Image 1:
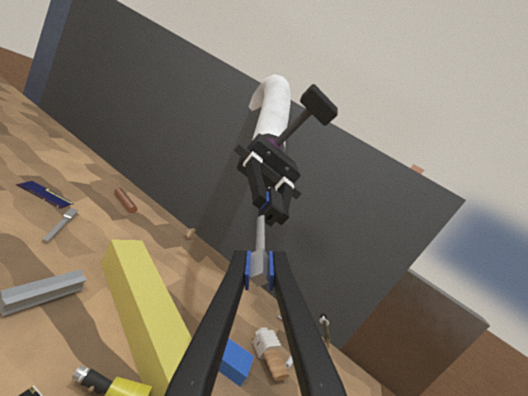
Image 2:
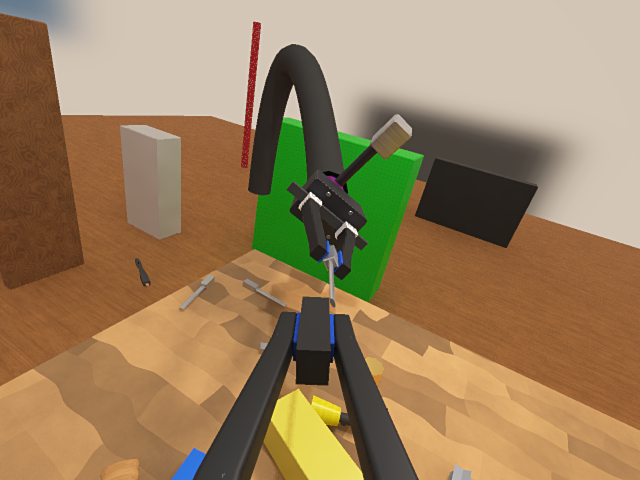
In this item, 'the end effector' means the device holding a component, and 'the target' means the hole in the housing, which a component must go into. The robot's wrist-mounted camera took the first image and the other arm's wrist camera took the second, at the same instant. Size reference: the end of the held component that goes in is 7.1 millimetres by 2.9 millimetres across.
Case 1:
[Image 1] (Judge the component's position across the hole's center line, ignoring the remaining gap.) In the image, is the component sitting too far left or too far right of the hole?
Left
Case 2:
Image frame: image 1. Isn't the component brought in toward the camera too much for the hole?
Yes
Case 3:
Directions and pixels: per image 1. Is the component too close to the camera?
Yes.
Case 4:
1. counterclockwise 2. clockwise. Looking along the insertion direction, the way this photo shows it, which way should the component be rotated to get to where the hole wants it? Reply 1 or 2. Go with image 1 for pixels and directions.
1
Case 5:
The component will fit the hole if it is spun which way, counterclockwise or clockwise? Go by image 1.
counterclockwise
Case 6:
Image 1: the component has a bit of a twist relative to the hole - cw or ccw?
cw
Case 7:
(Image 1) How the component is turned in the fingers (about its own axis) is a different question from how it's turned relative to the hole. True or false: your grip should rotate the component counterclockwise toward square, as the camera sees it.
False
